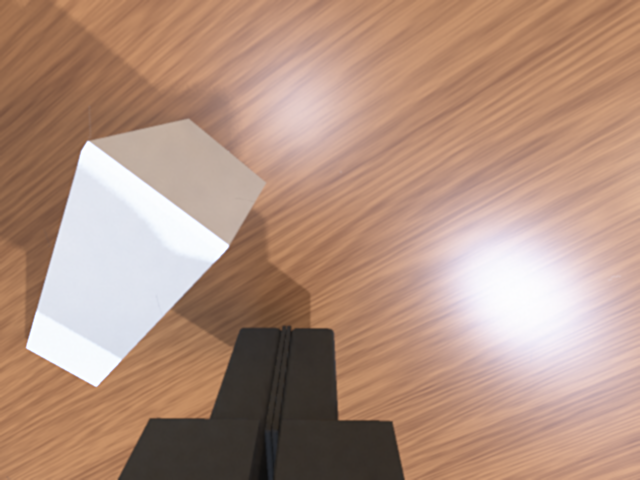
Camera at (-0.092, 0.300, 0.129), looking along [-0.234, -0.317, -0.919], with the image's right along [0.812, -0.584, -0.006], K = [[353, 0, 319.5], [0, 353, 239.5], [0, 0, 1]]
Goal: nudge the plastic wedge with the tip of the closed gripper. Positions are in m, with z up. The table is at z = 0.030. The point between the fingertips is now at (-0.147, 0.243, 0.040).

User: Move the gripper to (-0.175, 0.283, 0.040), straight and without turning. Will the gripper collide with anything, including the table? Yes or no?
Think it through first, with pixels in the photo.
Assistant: Path of the gripper's tip: (287, 355) to (134, 313)
Height above the table: 0.010 m to 0.010 m
After 0.019 m, a finger hits the plastic wedge at (140, 338).
Answer: Yes
